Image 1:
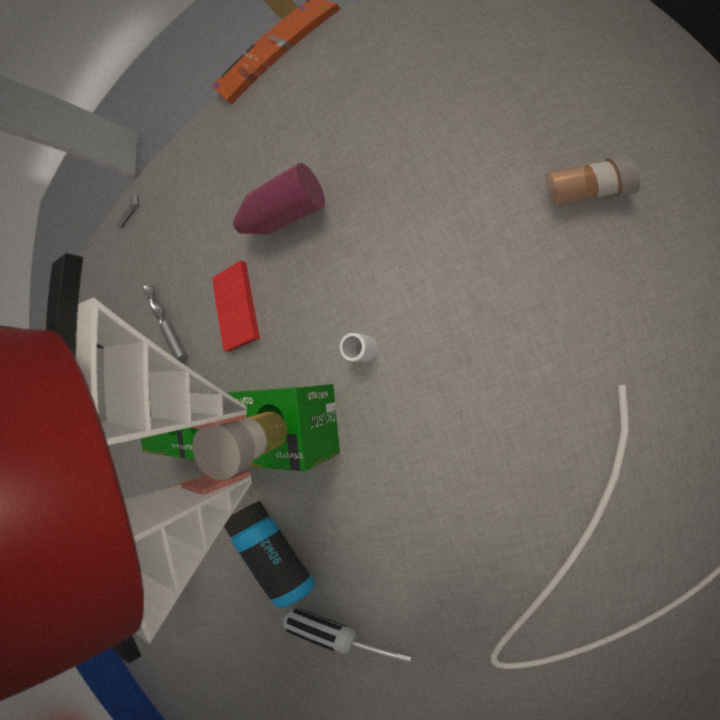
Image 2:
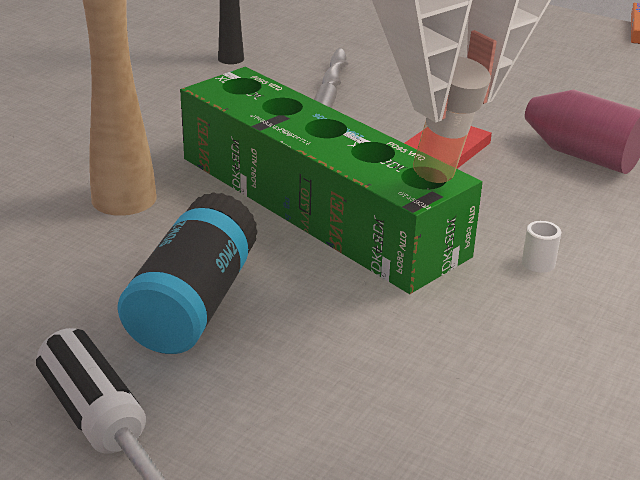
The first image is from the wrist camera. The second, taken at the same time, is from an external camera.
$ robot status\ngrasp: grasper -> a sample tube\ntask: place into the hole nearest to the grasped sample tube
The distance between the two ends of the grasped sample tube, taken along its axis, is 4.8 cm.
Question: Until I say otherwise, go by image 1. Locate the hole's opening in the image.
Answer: (270, 422)
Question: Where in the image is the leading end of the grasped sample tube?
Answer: (271, 429)
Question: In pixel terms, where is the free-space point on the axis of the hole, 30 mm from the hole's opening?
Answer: (227, 432)
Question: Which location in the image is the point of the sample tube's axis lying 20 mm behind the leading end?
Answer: (251, 437)
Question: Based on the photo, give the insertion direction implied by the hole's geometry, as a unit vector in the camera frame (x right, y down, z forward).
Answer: [0.40, 0.01, 0.92]
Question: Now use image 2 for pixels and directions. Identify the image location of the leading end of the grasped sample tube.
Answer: (433, 170)
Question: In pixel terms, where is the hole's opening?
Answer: (424, 177)
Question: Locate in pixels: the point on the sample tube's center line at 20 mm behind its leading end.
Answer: (445, 131)
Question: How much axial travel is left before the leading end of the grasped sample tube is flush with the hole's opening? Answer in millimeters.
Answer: 7 mm
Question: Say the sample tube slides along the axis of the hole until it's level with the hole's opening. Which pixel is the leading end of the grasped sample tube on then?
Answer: (431, 185)
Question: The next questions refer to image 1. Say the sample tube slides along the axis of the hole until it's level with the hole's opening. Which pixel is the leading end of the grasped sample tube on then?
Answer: (280, 427)
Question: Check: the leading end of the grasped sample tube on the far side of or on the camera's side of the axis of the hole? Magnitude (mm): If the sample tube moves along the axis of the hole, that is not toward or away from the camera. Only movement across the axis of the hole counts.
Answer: 6 mm to the camera's side
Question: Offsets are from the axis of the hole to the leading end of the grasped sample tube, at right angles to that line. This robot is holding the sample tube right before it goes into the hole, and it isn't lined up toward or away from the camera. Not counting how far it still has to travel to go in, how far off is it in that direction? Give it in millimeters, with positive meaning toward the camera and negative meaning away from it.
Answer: +6 mm
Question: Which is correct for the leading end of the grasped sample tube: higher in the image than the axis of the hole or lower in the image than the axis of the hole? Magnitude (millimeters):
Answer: 3 mm lower
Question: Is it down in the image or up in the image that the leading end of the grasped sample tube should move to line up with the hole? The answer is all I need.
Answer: Up
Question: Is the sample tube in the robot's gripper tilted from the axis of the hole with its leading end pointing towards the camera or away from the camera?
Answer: Away
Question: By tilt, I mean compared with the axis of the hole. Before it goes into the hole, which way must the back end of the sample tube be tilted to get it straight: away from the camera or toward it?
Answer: The back end must be tilted 13° away from the camera.
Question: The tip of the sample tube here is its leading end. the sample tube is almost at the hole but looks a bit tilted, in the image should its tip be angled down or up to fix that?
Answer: its tip should be angled down.
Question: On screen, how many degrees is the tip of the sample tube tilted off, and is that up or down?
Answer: 4°, up
